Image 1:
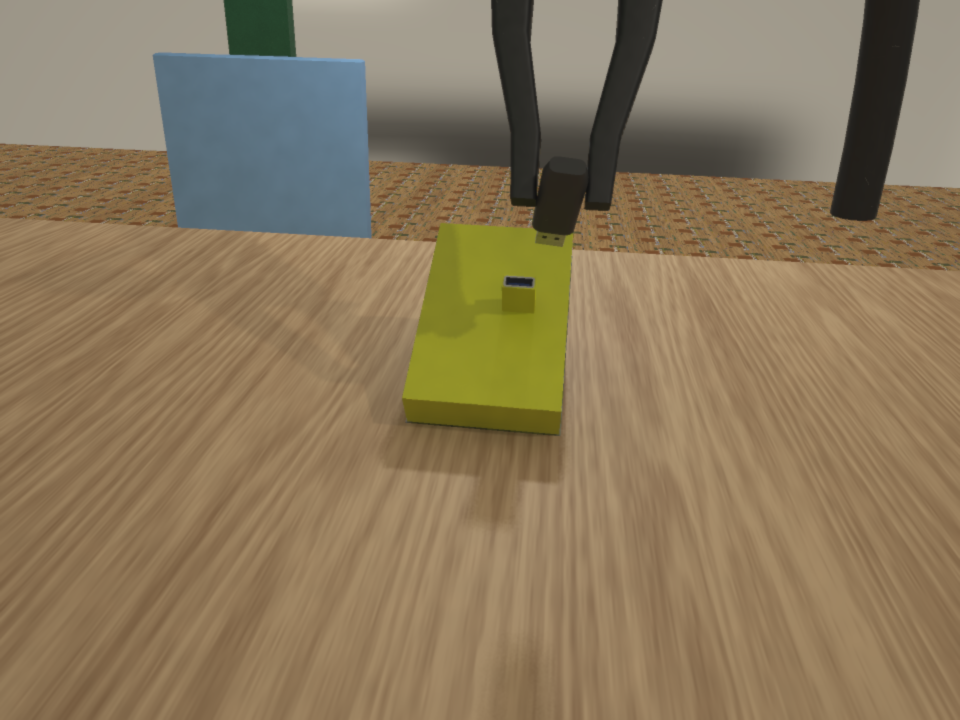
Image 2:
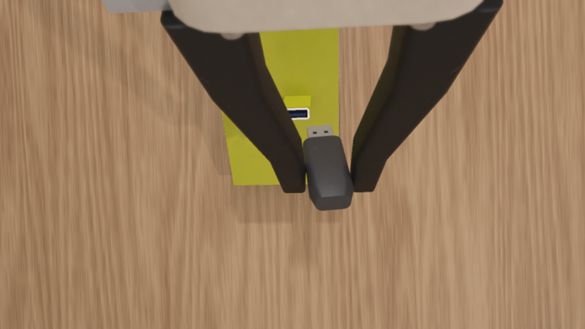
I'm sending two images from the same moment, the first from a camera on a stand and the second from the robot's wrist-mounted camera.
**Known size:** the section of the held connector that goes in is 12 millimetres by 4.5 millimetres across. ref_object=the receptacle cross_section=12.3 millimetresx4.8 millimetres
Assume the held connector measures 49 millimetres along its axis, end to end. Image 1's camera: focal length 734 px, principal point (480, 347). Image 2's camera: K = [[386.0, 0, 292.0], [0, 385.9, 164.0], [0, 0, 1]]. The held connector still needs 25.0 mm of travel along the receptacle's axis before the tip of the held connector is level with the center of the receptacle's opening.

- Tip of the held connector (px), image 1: (549, 241)
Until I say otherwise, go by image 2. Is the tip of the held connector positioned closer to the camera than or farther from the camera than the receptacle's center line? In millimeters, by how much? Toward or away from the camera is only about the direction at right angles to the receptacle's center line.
Closer, 3.7 mm
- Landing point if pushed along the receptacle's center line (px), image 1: (547, 280)
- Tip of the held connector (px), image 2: (319, 129)
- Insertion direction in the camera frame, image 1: [0.04, 0.60, 0.80]
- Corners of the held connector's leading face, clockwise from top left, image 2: (306, 126), (331, 124), (331, 132), (307, 134)
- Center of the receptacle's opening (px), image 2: (296, 113)
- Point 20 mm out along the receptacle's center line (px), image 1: (519, 251)
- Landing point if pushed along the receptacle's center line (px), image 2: (319, 109)
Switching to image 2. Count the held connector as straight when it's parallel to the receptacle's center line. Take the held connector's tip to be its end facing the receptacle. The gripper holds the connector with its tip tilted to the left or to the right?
The tip is tilted to the left.
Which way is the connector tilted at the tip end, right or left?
Left
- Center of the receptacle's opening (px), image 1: (519, 281)
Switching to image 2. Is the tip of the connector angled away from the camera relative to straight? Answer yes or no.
no
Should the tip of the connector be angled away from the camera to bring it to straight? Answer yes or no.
yes
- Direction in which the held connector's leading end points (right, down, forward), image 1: [-0.05, 0.44, 0.90]
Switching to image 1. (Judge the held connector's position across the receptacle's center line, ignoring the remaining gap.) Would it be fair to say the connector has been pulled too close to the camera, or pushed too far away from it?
pushed
